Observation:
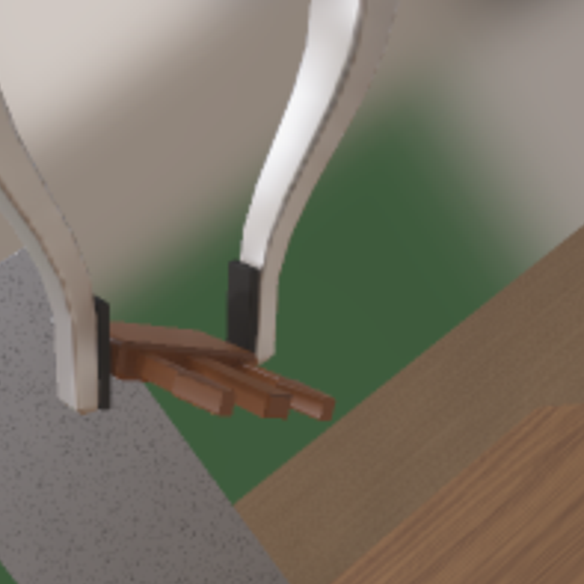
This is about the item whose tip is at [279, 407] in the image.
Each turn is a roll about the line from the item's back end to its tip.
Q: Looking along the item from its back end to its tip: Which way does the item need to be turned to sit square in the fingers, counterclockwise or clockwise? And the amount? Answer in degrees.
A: Clockwise, 17°

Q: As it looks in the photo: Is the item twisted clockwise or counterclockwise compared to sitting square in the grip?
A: Clockwise

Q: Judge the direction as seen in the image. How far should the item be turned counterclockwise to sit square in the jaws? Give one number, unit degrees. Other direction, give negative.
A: 17

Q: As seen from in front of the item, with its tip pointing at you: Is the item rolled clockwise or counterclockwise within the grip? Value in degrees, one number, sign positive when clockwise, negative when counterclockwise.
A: 17
